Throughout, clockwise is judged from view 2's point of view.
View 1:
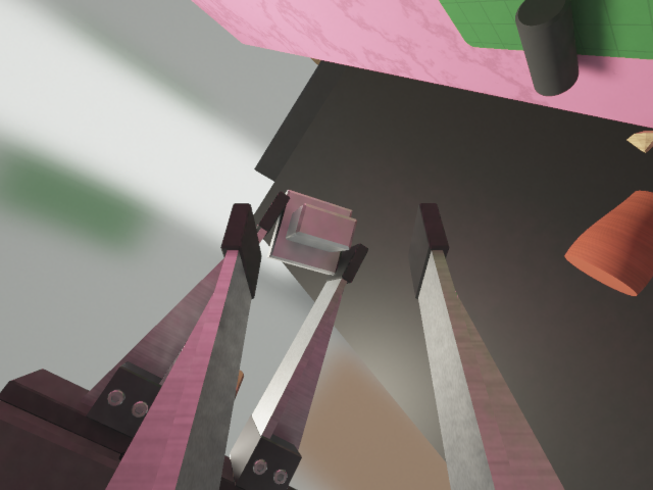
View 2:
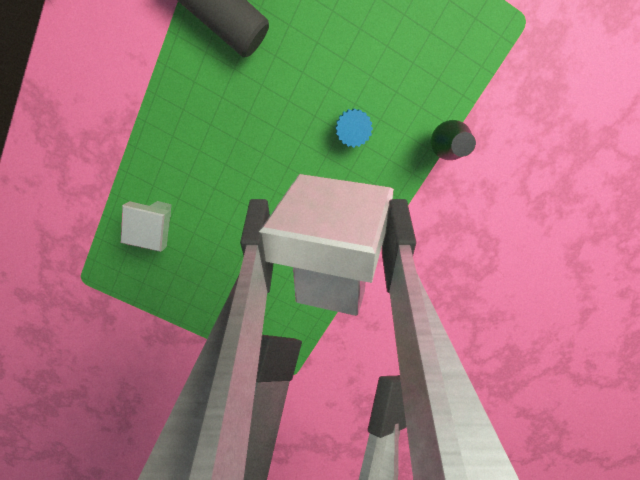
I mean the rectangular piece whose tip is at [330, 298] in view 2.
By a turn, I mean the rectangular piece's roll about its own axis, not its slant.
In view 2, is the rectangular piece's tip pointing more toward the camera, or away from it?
away

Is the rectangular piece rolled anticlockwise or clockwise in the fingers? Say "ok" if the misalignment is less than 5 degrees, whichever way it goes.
clockwise

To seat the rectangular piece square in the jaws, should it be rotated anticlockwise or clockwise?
anticlockwise

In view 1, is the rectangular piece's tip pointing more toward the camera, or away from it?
toward
